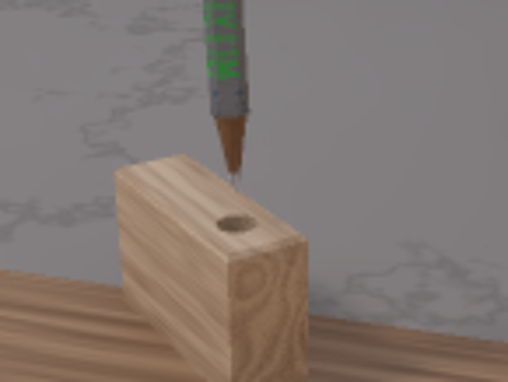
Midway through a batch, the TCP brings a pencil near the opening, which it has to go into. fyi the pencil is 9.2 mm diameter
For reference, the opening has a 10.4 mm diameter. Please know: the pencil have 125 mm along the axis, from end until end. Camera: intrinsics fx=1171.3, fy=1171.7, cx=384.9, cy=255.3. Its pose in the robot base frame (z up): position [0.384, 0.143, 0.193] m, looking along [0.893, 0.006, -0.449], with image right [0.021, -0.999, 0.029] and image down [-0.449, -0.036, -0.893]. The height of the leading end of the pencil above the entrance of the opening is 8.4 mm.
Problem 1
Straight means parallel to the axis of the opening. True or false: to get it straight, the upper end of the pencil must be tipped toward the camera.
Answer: True
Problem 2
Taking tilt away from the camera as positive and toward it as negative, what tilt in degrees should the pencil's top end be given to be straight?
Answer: -12°
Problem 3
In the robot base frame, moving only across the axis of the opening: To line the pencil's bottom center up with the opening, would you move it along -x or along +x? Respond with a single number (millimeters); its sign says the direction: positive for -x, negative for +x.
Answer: 0
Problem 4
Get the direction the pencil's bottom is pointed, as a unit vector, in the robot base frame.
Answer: [-0.19, -0.07, -0.98]
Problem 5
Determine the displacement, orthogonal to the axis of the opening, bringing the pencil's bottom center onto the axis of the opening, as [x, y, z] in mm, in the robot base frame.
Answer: [-0.2, -0.1, 0.0]
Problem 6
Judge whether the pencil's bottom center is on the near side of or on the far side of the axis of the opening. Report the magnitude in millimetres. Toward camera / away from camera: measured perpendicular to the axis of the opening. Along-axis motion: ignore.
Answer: 0 mm
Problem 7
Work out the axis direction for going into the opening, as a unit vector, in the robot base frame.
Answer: [0.00, 0.00, -1.00]
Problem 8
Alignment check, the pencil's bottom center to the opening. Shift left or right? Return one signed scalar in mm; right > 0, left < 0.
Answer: 0
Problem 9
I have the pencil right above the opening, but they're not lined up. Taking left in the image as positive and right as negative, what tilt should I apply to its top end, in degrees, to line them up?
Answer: -2°
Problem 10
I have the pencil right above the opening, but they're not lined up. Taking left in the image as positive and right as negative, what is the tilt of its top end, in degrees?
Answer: 2°
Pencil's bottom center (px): [235, 191]
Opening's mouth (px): [236, 223]
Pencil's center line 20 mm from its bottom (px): [230, 109]
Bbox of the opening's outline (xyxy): [215, 215, 258, 233]
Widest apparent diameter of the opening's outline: 42 px
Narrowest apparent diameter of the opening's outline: 18 px
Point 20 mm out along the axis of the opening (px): [234, 147]
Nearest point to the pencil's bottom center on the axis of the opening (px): [235, 192]
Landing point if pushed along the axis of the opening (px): [236, 223]
